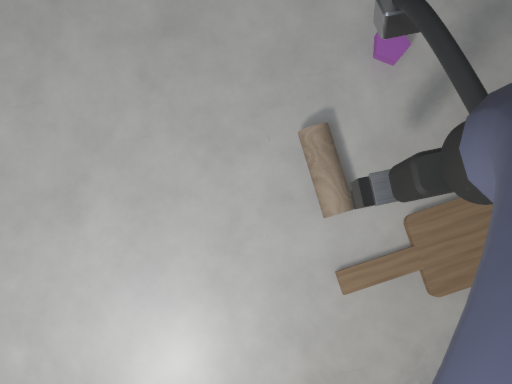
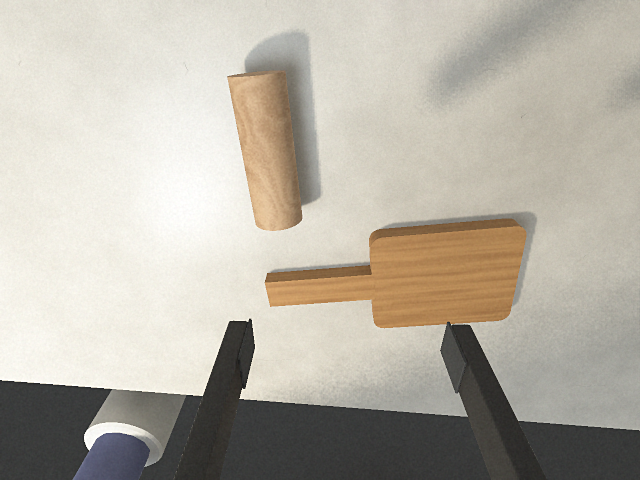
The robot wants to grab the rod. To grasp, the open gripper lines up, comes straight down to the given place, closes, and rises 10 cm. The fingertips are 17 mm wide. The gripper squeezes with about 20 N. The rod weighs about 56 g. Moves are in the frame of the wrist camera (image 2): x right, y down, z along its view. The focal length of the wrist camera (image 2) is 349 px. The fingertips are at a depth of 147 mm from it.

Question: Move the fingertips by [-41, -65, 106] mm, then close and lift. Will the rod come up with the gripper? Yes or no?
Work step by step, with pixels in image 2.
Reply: Open fingertips: [224, 204] and [334, 205]
Their height above the table: 16 mm
Way in: clear.
The fingers overlap it by 19 mm from their tips.
Width at the pads: 36 mm
Once gripped, the pads press on it about 5° from head-on.
Weight: about 56 g
Center of mass: [268, 154], 38 mm horizontally from the middle of where it's gripped
The pads can hold that.
Answer: Yes

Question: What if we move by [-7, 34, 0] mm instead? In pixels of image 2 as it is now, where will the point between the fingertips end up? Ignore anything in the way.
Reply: [330, 414]

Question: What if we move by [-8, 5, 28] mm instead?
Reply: [326, 328]

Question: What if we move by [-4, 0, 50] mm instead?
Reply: [333, 310]

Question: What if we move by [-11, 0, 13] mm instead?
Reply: [321, 327]

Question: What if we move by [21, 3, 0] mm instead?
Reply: [398, 341]

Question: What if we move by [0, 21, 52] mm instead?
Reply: [340, 347]

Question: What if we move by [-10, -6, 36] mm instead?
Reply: [323, 304]
